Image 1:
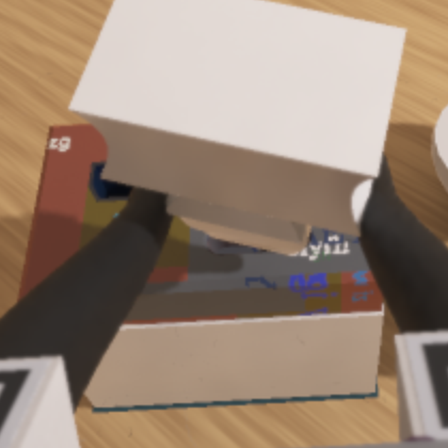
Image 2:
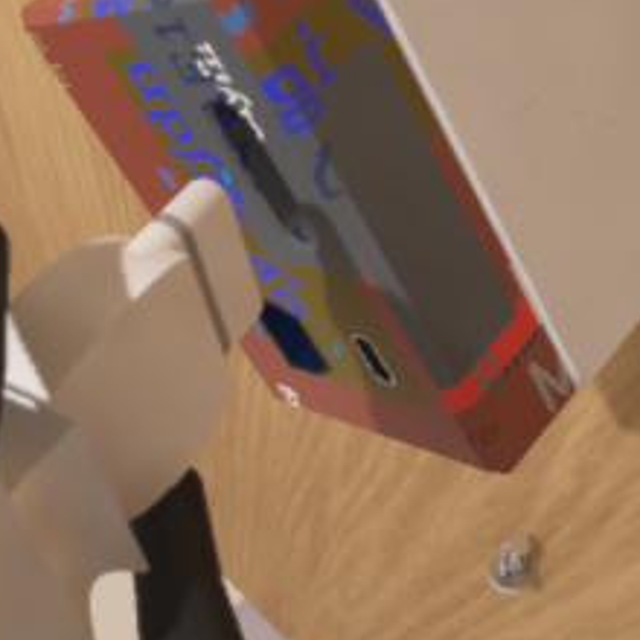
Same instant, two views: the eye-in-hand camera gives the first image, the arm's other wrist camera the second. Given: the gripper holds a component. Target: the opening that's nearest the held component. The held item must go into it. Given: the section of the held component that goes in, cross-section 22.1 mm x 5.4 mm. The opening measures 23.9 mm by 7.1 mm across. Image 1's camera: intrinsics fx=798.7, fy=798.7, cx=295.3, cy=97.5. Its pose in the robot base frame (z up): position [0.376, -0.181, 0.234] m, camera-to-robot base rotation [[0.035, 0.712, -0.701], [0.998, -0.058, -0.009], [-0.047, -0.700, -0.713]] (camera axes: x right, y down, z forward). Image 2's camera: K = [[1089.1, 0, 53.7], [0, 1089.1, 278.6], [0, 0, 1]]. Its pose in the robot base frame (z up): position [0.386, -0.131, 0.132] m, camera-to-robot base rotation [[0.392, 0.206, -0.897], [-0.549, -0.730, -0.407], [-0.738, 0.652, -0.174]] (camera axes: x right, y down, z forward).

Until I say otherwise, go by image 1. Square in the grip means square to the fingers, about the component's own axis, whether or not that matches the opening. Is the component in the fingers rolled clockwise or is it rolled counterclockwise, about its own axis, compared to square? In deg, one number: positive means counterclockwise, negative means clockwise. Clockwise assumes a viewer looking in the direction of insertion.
-16
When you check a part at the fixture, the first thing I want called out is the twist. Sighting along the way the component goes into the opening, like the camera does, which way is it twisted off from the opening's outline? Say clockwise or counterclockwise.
clockwise
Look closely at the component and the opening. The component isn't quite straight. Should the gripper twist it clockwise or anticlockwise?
anticlockwise
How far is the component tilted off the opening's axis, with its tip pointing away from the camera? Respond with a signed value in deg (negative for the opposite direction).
9
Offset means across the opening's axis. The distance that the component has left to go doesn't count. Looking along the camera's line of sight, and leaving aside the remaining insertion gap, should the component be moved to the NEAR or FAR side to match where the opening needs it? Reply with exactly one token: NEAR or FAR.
FAR
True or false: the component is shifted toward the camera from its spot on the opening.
True
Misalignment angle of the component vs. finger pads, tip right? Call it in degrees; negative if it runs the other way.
-5
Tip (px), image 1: (253, 235)
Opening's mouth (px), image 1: (257, 236)
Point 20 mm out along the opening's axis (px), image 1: (250, 191)
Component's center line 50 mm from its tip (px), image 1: (247, 128)
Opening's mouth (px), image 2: (262, 178)
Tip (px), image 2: (229, 248)
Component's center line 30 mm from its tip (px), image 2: (70, 421)
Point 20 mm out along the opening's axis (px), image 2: (159, 283)
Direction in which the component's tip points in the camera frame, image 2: [0.64, -0.64, 0.42]
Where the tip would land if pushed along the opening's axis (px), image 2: (295, 180)
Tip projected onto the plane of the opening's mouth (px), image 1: (258, 261)
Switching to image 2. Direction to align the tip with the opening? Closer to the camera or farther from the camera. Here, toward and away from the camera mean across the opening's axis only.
Farther
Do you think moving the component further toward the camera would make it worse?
Yes
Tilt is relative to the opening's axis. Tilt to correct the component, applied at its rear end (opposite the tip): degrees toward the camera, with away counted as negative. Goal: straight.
-9°
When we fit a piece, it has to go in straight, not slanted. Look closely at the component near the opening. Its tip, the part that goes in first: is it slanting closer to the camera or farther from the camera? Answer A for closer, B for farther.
B
